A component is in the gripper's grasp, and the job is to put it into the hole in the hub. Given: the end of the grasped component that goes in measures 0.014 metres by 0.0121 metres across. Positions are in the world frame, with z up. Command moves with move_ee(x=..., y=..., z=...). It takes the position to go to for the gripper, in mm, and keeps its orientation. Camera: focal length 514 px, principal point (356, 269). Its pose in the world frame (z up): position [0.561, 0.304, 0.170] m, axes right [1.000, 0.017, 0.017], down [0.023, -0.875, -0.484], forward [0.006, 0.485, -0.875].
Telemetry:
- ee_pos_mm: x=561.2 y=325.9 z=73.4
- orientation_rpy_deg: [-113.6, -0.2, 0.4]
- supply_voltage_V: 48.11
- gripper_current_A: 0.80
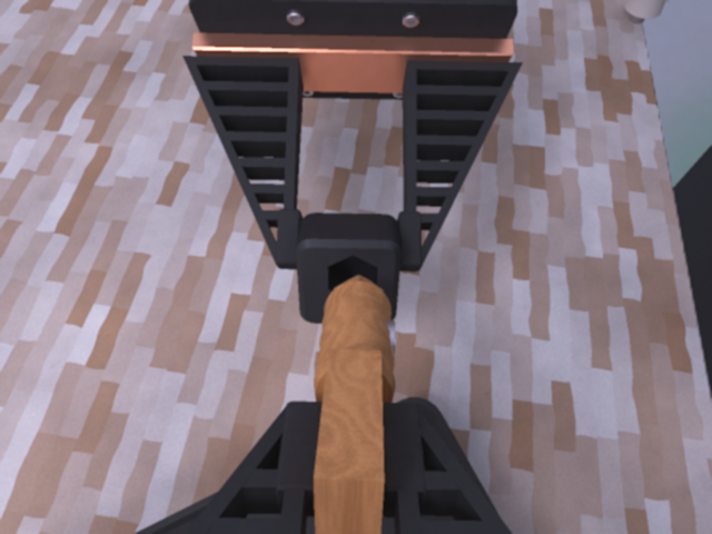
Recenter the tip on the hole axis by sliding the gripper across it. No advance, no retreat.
move_ee(x=559.5, y=323.6, z=68.4)
